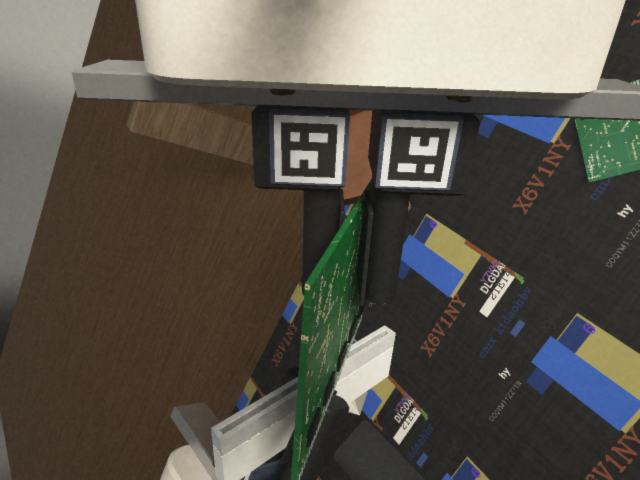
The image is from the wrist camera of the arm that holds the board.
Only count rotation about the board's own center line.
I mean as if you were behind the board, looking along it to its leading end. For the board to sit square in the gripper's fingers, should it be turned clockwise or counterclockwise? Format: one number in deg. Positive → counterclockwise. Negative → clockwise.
17
